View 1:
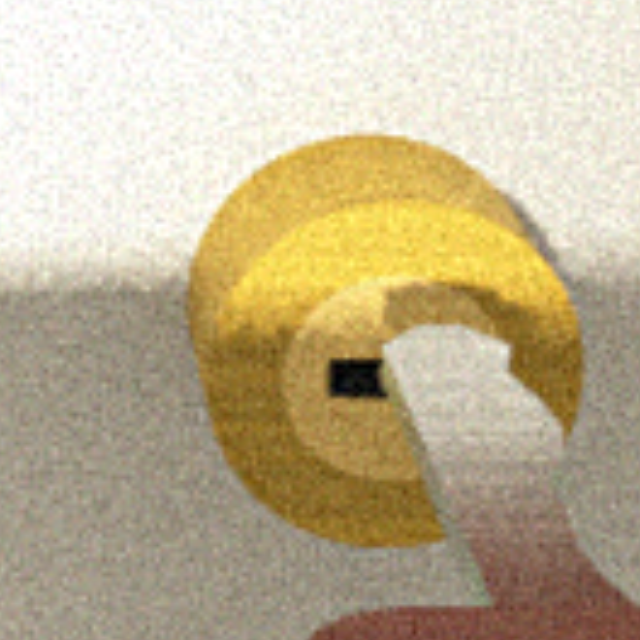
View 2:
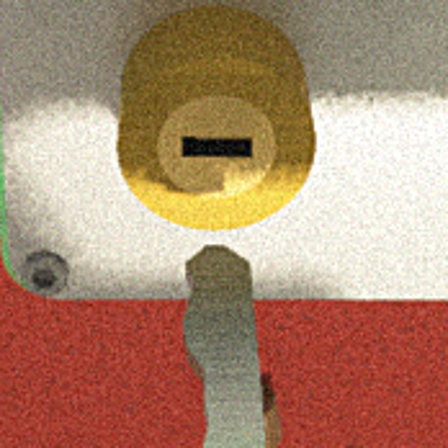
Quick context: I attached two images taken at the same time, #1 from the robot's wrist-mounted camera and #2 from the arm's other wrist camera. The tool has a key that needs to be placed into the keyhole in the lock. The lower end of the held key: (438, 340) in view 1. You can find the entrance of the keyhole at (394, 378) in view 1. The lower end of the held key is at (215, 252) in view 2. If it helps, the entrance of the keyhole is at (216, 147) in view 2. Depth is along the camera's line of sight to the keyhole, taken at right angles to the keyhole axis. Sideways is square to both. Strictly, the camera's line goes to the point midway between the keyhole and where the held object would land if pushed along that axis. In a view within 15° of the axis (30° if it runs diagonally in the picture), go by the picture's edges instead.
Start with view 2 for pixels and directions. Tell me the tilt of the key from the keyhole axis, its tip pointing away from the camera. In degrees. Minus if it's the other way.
0
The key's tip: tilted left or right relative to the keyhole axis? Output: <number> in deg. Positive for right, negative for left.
0
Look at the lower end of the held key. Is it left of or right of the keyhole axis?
Left
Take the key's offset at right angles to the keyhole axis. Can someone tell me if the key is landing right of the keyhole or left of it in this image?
It's landing left of it.
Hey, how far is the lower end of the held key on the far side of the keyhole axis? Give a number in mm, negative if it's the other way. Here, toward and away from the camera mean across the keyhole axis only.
+6.5
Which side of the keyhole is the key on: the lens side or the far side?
the far side
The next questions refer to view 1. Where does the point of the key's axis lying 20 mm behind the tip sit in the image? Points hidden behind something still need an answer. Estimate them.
(517, 502)
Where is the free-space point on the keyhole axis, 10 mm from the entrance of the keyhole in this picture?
(423, 449)
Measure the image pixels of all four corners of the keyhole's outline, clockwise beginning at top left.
(328, 357), (462, 359), (459, 400), (326, 398)
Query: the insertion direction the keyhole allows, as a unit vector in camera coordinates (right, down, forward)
[0.04, -0.30, 0.95]
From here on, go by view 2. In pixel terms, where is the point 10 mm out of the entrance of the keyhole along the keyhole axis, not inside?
(219, 196)
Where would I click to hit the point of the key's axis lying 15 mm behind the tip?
(219, 344)
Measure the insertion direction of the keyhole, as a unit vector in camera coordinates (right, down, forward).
[-0.06, -0.44, 0.89]
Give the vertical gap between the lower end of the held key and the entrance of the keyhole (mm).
10.5
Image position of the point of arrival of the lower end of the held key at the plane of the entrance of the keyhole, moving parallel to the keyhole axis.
(212, 198)
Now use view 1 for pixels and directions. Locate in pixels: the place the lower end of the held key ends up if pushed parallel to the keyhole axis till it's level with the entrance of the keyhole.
(406, 273)
